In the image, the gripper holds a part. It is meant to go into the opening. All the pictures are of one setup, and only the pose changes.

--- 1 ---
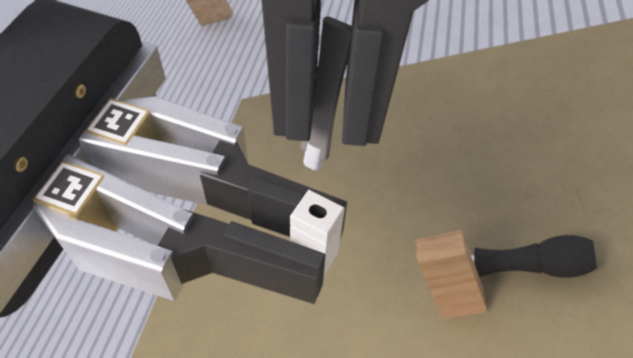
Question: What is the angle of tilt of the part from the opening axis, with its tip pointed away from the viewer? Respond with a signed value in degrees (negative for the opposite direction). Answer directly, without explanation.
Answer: -11
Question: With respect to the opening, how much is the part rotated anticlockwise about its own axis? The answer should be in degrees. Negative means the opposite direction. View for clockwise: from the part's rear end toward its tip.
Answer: 0
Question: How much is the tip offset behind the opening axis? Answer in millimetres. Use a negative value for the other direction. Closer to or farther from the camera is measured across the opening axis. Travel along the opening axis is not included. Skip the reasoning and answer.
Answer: 2
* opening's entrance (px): (317, 211)
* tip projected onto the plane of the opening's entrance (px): (310, 205)

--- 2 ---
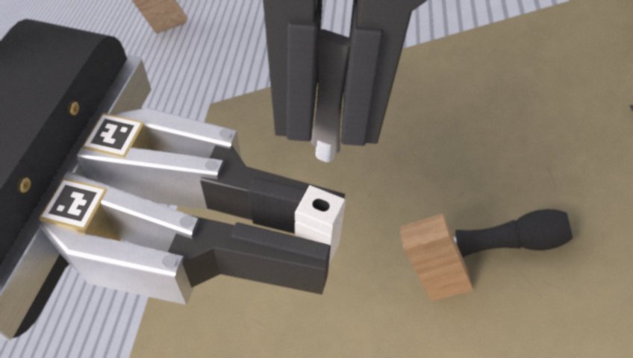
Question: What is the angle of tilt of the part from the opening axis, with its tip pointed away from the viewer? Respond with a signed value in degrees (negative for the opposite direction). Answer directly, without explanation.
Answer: 0
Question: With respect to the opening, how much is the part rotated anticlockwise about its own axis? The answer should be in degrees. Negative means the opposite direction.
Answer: 0
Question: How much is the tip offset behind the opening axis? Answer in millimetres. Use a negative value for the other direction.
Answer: 0
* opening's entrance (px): (320, 205)
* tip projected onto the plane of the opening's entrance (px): (320, 205)

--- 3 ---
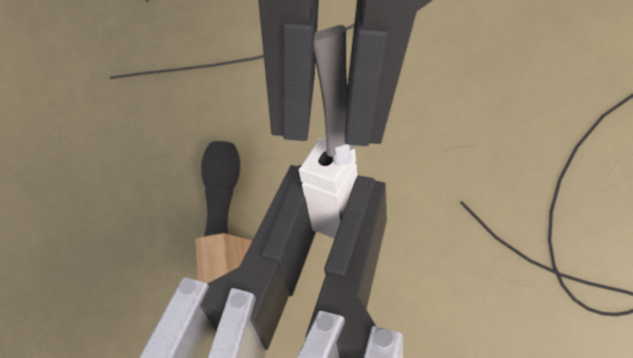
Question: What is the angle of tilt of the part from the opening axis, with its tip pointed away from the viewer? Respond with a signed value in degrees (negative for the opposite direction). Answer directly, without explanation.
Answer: 0
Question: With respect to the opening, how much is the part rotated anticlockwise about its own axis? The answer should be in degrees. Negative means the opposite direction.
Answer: -45
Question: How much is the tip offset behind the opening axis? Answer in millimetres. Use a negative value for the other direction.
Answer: -2
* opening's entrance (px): (326, 158)
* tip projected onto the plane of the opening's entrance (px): (342, 160)

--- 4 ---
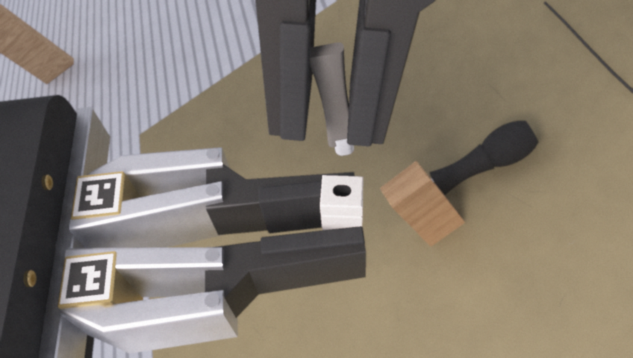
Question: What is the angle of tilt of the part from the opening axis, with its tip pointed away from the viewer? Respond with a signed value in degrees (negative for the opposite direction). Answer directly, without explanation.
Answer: 5
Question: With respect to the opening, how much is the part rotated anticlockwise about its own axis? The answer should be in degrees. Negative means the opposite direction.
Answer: 10
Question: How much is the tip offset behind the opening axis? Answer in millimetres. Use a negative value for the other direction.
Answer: 2
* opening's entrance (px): (341, 190)
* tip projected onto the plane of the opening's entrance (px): (345, 185)

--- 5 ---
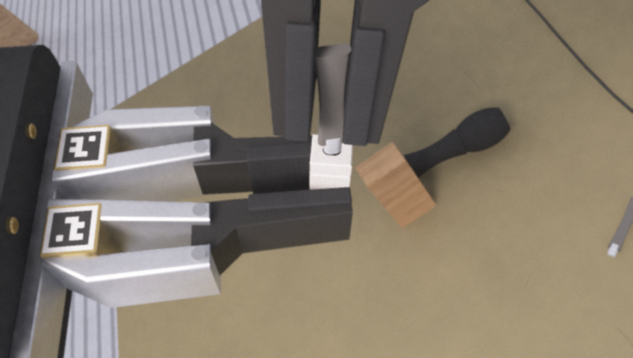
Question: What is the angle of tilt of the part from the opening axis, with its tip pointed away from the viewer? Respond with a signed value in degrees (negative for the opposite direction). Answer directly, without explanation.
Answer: 5
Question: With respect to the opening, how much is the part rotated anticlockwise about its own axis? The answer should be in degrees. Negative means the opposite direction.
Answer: 12
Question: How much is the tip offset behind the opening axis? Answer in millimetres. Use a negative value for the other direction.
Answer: -9
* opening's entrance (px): (331, 149)
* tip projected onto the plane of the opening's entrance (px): (330, 174)

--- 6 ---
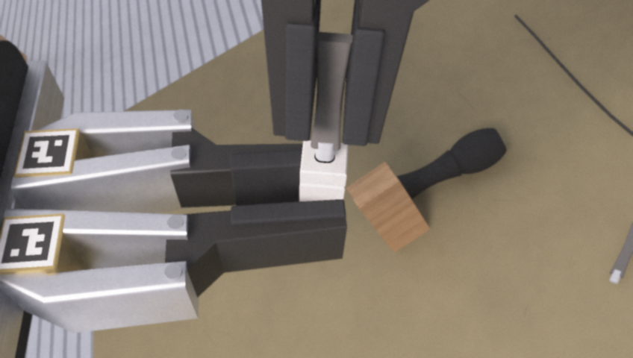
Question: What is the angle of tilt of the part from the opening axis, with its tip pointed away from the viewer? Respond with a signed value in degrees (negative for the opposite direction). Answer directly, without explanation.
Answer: 0
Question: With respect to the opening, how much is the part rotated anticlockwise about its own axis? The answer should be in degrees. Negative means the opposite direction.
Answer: 0
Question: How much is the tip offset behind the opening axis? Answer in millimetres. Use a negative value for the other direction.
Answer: 0
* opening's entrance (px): (324, 156)
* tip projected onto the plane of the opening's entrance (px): (324, 156)

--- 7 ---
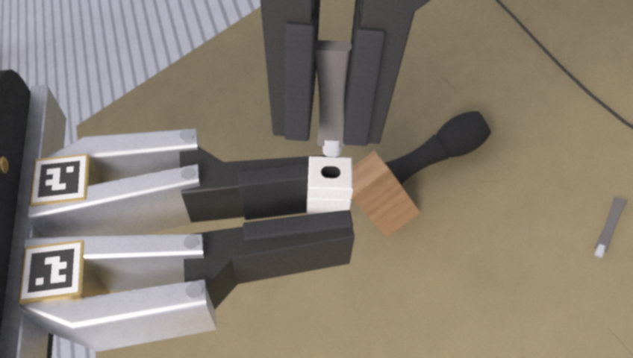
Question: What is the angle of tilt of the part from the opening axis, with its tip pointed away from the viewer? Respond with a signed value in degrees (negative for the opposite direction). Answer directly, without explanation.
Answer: 3
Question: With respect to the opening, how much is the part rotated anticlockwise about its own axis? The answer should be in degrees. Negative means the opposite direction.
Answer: -4
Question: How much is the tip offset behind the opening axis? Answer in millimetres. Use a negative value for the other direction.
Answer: 1
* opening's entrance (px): (330, 172)
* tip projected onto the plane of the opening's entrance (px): (330, 168)

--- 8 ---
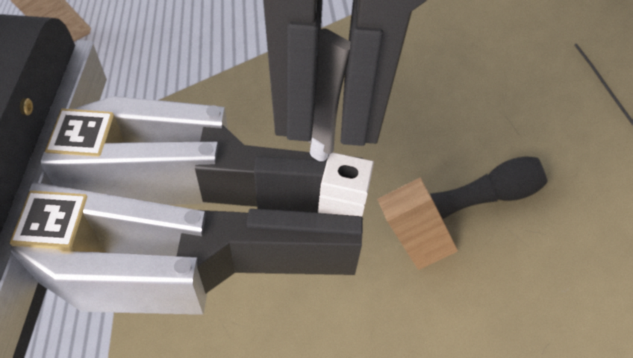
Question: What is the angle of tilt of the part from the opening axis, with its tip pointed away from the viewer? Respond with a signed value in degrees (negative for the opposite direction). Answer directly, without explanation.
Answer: 1
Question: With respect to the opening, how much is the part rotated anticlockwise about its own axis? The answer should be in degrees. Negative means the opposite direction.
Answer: -23
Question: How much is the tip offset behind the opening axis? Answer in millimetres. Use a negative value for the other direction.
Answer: 4
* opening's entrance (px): (348, 171)
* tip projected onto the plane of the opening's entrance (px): (318, 155)
